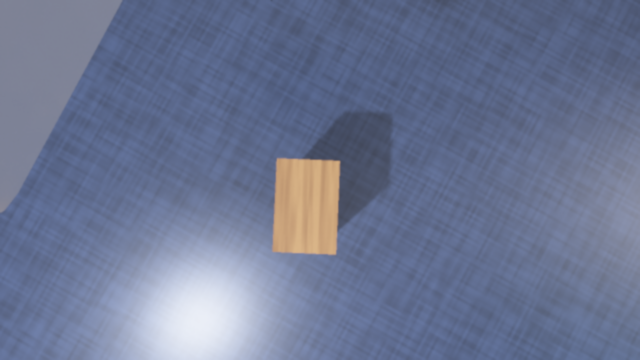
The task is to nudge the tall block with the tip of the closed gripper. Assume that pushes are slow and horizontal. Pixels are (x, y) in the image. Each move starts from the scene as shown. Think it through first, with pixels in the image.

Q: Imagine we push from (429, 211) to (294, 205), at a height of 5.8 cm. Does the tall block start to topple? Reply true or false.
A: Center of mass: (308, 205)
The push is 5.8 cm up, and the edge of the base is 1.1 cm past the center of mass.
Tipping takes table friction over about 0.2, and most tables have more.
Answer: true

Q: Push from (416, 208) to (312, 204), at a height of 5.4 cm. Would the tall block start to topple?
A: Center of mass: (308, 205)
The push is 5.4 cm up, and the edge of the base is 1.1 cm past the center of mass.
Tipping takes table friction over about 0.2, and most tables have more.
Answer: Yes.
